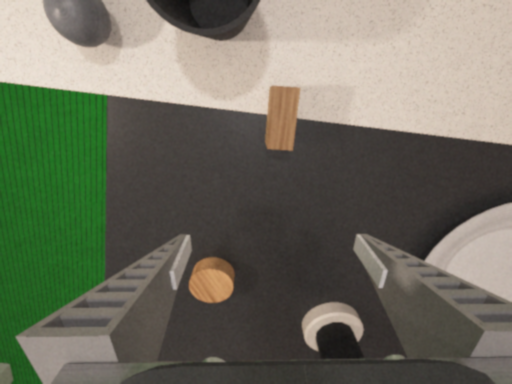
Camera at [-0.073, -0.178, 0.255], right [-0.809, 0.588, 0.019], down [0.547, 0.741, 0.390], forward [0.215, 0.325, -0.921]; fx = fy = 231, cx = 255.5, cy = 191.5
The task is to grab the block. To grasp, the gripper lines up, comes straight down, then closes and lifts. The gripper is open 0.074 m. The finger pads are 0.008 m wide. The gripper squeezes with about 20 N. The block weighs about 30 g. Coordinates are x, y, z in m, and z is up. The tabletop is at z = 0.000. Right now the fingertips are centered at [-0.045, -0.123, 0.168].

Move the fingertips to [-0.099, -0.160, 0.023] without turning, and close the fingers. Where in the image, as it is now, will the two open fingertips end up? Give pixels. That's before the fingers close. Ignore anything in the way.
[244, 93] and [324, 93]

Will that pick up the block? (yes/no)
yes
